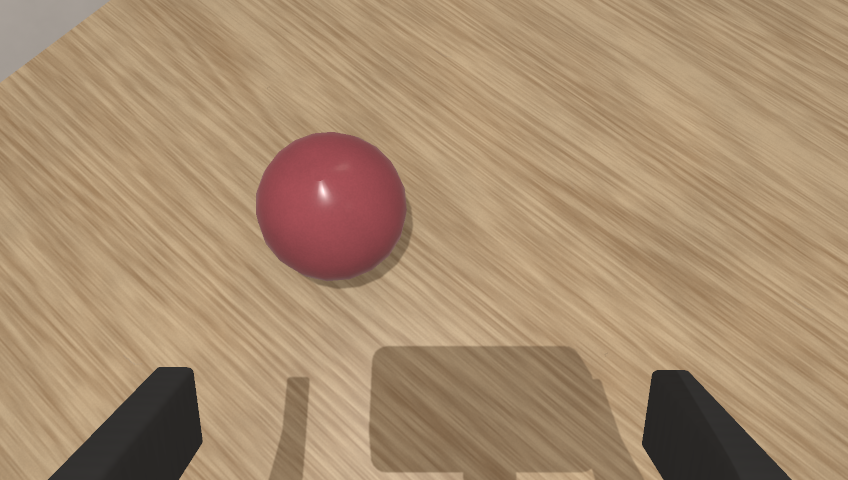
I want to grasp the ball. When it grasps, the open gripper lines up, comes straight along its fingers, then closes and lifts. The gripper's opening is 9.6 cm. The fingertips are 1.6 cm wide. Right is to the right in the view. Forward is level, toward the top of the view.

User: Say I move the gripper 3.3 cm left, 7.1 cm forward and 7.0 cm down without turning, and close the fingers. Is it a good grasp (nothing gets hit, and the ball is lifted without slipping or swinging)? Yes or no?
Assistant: Yes

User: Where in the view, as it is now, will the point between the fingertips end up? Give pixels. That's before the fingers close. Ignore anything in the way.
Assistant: [338, 219]

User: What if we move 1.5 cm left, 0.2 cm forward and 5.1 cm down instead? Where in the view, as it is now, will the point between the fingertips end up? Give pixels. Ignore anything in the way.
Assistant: [374, 401]

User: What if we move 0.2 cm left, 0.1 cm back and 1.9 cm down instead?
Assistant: [414, 411]

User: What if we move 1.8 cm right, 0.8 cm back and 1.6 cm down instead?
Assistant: [497, 442]

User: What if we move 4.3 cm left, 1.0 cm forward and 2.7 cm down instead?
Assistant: [264, 371]

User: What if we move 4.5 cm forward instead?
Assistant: [422, 213]

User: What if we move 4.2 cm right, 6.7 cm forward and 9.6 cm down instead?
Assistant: [519, 249]

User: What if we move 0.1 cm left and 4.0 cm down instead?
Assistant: [418, 409]

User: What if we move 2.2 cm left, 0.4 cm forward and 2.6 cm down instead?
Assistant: [339, 391]
